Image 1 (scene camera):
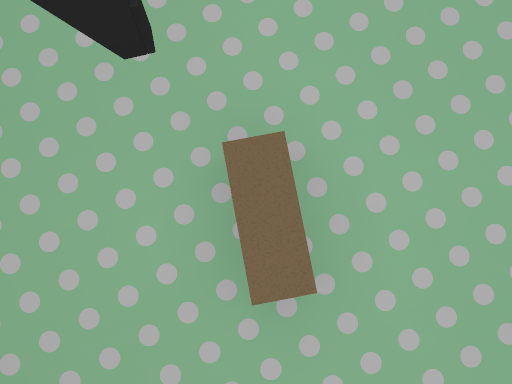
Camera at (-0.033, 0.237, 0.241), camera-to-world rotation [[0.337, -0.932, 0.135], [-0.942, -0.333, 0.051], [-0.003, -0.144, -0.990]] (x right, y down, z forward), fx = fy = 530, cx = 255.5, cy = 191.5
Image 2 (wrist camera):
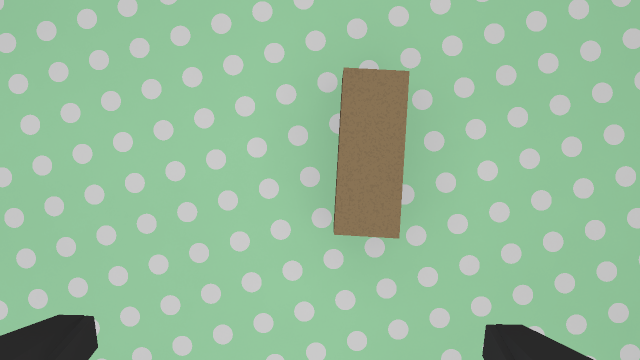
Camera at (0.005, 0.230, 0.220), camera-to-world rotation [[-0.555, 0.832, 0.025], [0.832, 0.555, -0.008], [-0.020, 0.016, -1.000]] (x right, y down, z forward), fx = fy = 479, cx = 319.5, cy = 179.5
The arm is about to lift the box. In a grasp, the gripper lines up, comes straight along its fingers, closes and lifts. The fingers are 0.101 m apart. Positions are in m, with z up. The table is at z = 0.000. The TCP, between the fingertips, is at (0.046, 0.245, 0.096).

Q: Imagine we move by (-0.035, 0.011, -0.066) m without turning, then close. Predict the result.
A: The fingers miss it, and close on air.

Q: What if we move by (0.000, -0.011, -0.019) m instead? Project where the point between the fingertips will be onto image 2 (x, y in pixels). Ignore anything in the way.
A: (262, 293)

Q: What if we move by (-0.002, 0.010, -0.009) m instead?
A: (323, 337)
